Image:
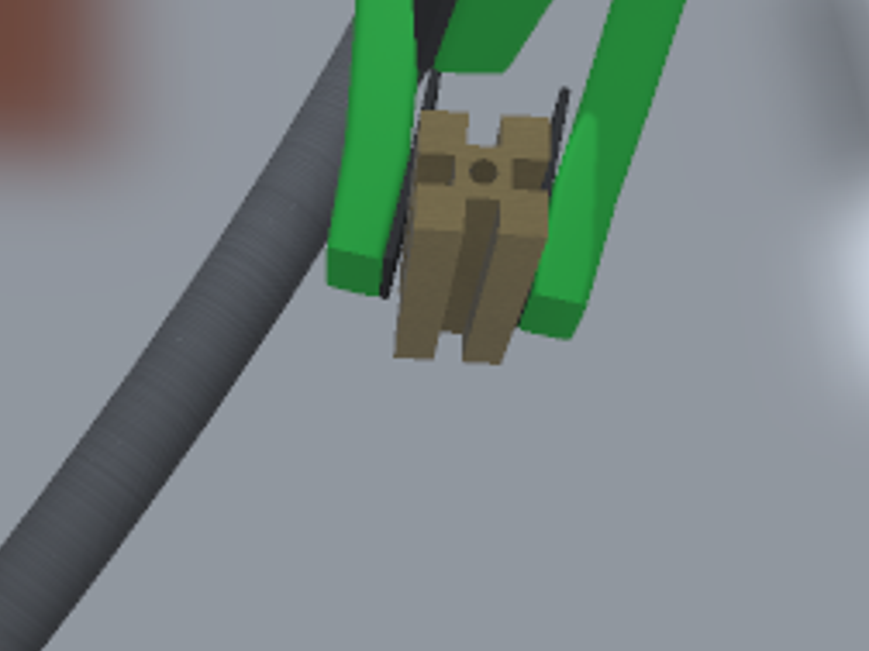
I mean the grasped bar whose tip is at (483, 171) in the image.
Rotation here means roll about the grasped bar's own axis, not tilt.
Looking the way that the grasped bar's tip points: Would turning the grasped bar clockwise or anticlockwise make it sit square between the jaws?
Anticlockwise

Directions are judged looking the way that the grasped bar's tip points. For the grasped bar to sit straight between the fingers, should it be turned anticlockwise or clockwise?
Anticlockwise

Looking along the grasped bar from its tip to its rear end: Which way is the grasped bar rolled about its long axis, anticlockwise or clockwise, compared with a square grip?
Anticlockwise

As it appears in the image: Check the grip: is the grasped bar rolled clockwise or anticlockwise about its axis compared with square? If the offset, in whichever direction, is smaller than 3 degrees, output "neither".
Anticlockwise
